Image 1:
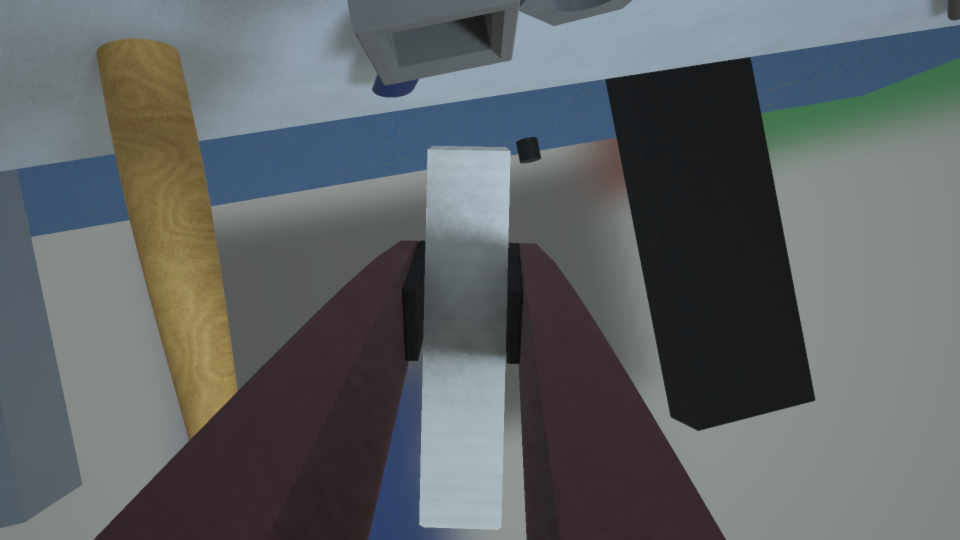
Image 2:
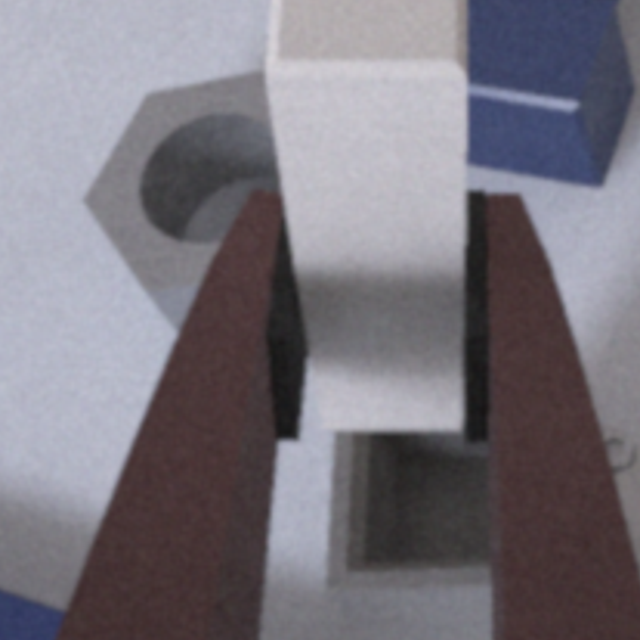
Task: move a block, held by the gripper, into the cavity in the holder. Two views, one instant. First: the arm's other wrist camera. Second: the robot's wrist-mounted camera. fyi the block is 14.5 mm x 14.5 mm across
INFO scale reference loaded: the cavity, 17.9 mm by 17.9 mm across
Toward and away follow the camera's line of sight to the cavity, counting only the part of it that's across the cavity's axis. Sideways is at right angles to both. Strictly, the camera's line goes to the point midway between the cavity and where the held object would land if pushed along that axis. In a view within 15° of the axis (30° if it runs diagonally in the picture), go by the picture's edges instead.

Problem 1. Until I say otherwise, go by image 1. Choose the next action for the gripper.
Swing the block's back end 13 deg right, pivoting on its leading end. Shift the block 6.5 mm closer to the camera. Then push it straight in.
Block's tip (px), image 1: [470, 153]
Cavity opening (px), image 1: [443, 48]
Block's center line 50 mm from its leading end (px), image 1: [464, 419]
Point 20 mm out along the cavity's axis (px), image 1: [465, 161]
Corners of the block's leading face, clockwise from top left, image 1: [432, 145], [505, 147], [504, 160], [439, 159]
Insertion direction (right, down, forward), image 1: [-0.19, -0.98, -0.01]
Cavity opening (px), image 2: [439, 483]
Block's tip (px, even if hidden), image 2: [393, 372]
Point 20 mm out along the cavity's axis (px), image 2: [397, 417]
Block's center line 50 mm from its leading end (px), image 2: [376, 121]
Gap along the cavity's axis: 17.6 mm
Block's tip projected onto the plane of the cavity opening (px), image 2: [430, 432]
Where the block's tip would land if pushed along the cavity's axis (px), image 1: [452, 60]

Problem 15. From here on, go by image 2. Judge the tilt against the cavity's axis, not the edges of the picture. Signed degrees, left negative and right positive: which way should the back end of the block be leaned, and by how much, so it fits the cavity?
-11°

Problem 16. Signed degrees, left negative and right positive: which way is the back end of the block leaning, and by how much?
+11°
